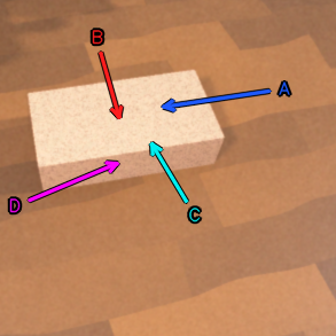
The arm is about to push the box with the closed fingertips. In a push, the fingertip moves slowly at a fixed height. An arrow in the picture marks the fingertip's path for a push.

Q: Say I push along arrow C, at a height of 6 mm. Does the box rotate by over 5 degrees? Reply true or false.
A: true
